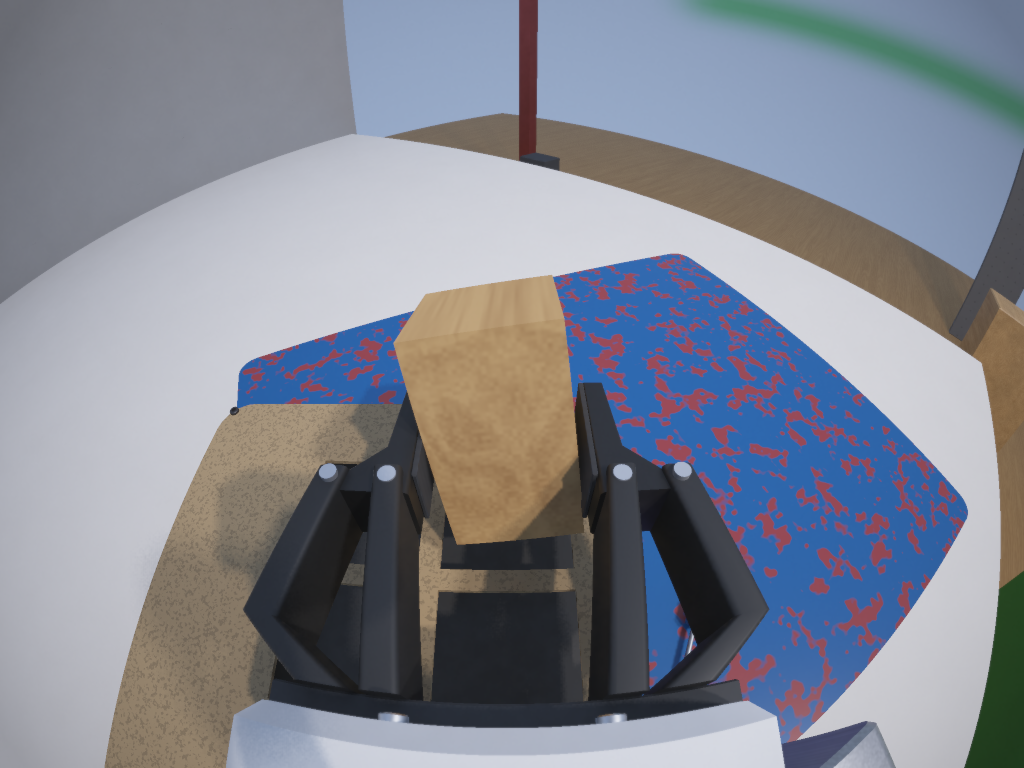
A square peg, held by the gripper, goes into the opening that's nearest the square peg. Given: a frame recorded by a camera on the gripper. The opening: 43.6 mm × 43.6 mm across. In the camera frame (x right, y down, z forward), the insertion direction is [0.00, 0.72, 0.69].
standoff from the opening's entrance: 10 mm
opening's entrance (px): [506, 512]
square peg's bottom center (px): [519, 496]
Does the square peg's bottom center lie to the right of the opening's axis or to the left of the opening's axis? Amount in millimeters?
right, 4 mm
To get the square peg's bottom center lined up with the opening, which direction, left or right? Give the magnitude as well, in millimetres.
left, 4 mm
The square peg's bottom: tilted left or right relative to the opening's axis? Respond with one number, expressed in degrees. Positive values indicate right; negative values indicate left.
8
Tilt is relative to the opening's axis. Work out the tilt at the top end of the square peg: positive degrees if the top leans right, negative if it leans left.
-8°
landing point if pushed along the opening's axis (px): [519, 511]
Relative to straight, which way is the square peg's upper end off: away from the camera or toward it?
Its upper end is off away from the camera.
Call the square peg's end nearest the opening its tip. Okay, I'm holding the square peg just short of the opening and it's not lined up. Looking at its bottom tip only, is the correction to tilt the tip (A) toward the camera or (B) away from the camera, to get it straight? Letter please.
B
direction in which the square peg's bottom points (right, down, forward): [0.15, 0.87, 0.48]
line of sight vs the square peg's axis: 48°
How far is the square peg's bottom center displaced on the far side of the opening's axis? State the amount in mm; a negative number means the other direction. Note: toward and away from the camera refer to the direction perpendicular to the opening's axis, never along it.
0
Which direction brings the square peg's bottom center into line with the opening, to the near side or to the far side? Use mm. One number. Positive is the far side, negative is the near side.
0
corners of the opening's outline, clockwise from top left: [449, 463], [564, 462], [574, 568], [439, 568]
